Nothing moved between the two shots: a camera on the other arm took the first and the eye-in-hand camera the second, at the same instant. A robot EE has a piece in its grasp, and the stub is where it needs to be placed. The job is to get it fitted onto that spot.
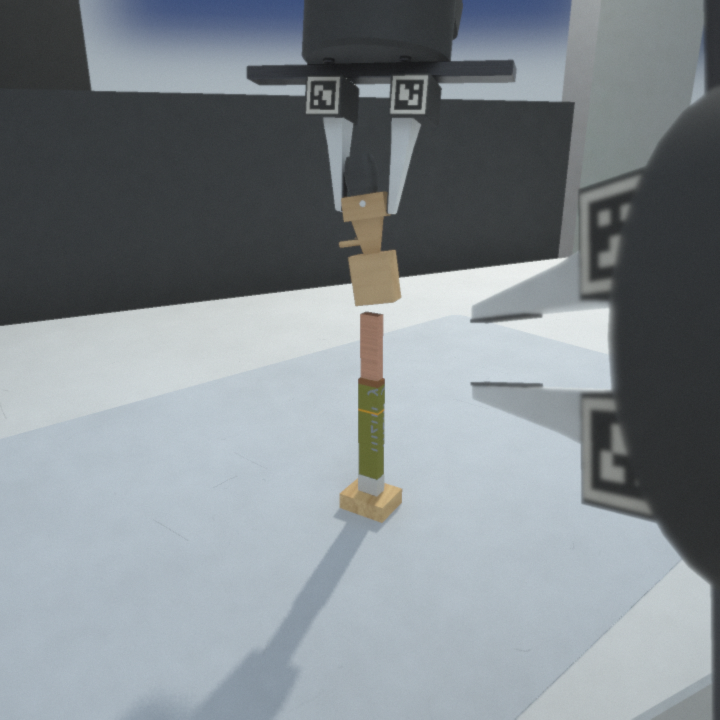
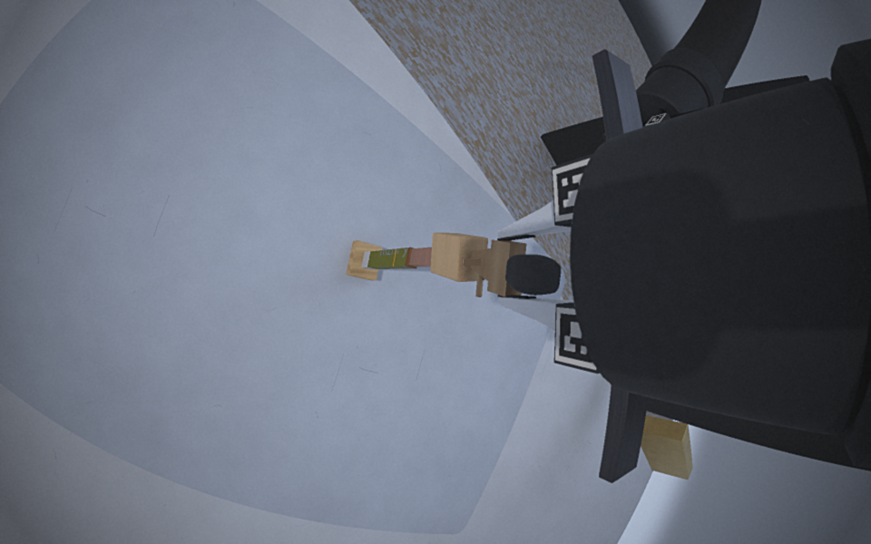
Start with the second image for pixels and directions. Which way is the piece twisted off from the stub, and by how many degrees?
Counterclockwise, 14.9°
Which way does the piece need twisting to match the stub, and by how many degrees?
Clockwise, 14.9°
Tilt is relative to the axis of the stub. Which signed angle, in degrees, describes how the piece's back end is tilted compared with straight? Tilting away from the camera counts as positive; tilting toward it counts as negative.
-5.6°
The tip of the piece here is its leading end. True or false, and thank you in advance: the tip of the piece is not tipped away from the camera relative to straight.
False
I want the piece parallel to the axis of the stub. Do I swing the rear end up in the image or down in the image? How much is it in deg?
Up, 9.6°
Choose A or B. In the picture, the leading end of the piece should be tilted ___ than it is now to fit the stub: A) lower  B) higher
A
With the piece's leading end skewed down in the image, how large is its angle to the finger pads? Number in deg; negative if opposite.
-10.7
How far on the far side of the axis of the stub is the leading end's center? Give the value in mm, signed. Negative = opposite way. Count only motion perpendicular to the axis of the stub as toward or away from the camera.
-6
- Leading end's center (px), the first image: (378, 302)
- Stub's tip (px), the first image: (371, 314)
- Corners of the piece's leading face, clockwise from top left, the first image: (354, 306), (363, 301), (402, 297), (394, 302)
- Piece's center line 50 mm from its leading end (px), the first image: (364, 194)
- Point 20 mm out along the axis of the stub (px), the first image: (371, 271)
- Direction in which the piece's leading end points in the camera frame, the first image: [0.14, 0.97, 0.21]
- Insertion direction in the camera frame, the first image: [0.00, 0.94, 0.34]
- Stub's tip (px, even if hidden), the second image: (449, 255)
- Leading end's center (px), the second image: (444, 252)
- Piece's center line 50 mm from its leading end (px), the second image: (516, 270)
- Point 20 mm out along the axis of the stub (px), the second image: (476, 254)
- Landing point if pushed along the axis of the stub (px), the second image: (439, 252)
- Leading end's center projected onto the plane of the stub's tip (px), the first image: (378, 310)
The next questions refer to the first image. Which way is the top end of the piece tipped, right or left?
It's tipped left.
